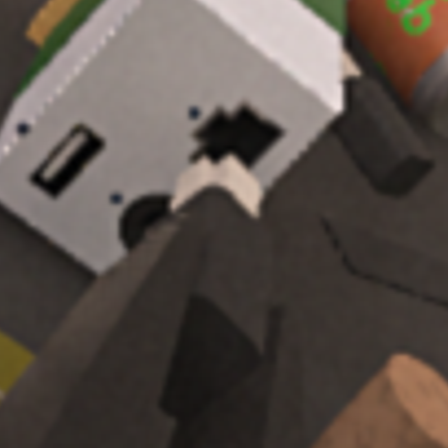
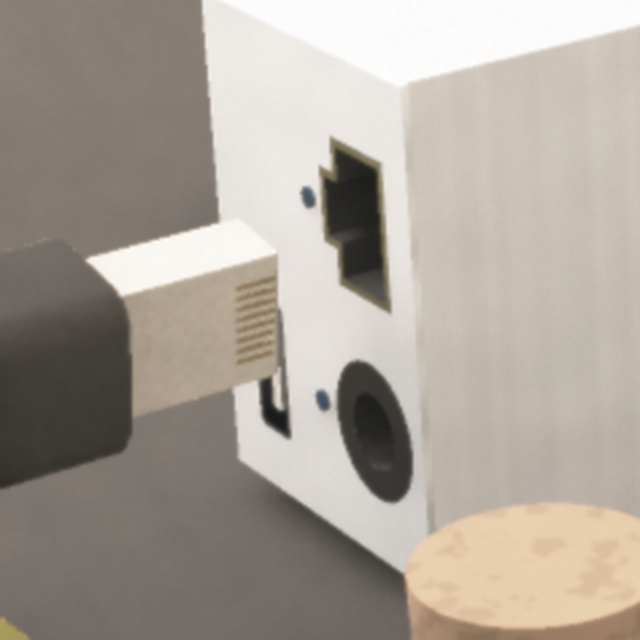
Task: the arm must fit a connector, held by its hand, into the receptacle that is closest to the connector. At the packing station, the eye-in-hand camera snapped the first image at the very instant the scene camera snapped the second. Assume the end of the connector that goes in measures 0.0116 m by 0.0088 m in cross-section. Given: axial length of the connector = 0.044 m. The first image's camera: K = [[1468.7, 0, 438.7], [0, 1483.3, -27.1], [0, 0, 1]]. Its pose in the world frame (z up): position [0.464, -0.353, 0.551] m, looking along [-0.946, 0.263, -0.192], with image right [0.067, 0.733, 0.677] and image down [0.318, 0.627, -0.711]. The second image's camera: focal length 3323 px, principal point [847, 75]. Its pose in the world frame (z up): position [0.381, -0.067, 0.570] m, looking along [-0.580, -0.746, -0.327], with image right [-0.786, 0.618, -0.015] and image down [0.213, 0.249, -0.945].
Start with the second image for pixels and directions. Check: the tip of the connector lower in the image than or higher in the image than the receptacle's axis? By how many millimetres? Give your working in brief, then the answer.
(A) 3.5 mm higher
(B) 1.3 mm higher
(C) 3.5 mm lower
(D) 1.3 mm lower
Tip at [260, 295], receptacle at [360, 224]
Gap along the axis ≈ 9.9 mm
Pushed straight in, it lands at [363, 266]
Its miss has a component of 41.2 px down in the image
Scale that way ≈ 11.83 px/mm
Offset = 41.2 / 11.83 = 3.5 mm
So: C
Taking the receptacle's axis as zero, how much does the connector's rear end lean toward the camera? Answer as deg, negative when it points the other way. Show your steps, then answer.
Tip at [260, 295]
20 mm back along its center line: [36, 359]
If it were straight, that would be at [36, 359]
The difference has a component of 0.0 px away from the camera
At about 4.65 px/mm, that's 0.0 / 4.65 = 0.0 mm
Its rear end leans asin(0.0 / 20) = 0° that way
So: 0
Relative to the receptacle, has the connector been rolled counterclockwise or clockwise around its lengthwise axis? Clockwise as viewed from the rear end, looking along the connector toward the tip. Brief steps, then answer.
Across its tip, its midline runs from [260, 355] to [260, 234]
Matched to the receptacle, that would run from [265, 359] to [255, 230]
So it's rolled about 9° clockwise
So: clockwise
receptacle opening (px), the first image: [237, 145]
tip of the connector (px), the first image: [216, 191]
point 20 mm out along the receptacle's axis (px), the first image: [228, 205]
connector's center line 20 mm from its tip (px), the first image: [205, 258]
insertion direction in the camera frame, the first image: [-0.07, -0.32, 0.95]
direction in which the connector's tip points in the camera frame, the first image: [-0.07, -0.32, 0.95]
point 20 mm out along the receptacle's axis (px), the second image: [145, 283]
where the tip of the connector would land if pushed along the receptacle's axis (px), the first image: [221, 162]
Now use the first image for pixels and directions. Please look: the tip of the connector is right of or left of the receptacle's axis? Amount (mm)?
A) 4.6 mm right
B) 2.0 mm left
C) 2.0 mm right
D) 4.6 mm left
B
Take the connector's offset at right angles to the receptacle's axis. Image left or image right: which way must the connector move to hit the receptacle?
Image right
